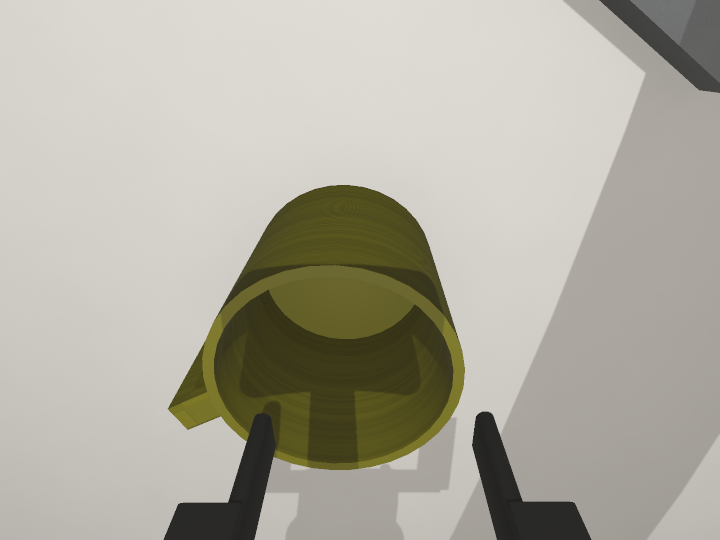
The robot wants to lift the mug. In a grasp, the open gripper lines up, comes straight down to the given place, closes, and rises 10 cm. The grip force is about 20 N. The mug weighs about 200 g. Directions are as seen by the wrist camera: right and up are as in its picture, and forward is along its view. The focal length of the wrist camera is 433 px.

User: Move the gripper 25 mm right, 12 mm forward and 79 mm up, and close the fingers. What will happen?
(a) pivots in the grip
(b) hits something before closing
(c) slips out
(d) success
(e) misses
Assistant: b

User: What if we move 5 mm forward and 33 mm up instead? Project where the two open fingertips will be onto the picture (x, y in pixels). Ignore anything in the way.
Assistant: (277, 324) and (469, 322)

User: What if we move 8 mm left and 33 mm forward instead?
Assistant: (270, 399) and (430, 397)

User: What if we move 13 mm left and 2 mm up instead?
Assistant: (234, 422) and (432, 420)

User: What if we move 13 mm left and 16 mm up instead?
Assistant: (234, 379) and (432, 377)

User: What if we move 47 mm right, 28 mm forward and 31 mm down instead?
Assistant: (409, 482) and (576, 481)

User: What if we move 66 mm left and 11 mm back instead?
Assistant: (48, 442) and (260, 441)

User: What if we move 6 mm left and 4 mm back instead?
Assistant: (253, 434) and (457, 433)

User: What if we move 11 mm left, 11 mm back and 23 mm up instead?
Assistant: (229, 366) and (443, 363)
